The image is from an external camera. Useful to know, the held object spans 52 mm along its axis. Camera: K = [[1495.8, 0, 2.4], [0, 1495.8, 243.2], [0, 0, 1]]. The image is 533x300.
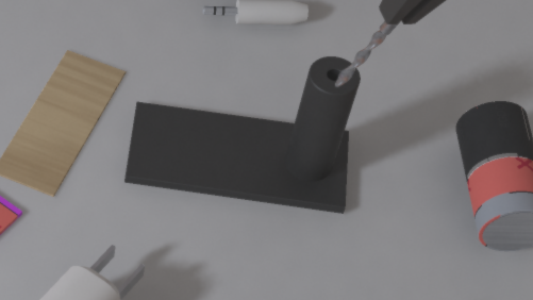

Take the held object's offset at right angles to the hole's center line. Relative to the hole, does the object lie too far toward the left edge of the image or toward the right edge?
It lies too far toward the right edge.
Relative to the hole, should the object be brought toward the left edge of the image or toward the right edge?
It should be brought toward the left edge.
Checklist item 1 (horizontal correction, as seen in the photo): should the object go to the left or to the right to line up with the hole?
Left
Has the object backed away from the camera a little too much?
No
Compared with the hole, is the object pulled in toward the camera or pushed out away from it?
Pulled in
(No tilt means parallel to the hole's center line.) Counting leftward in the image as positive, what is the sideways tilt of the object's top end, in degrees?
-19°
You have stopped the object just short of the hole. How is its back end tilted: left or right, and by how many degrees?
Right, 19°
